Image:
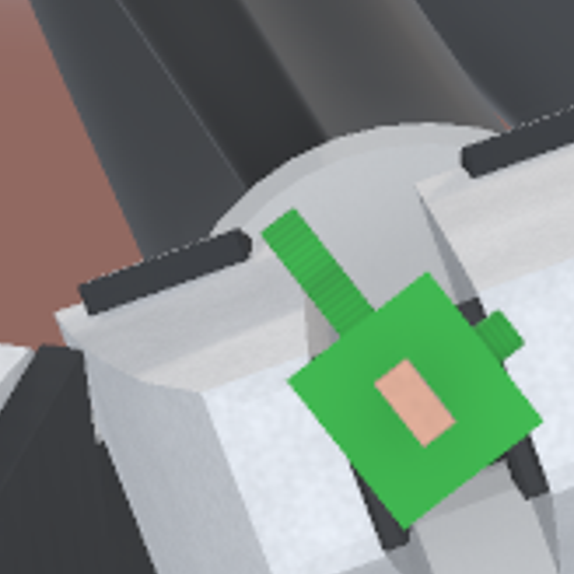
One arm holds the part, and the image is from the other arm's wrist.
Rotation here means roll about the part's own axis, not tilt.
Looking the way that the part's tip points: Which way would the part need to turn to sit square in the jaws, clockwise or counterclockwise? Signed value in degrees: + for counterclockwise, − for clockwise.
+18
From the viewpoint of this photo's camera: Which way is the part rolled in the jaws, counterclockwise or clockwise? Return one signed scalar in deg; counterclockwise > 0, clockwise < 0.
+18
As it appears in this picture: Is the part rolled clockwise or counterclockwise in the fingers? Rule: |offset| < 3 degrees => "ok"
Counterclockwise
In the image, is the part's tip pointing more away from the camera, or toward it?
Toward
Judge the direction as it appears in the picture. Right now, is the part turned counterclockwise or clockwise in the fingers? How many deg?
Counterclockwise, 18 degrees
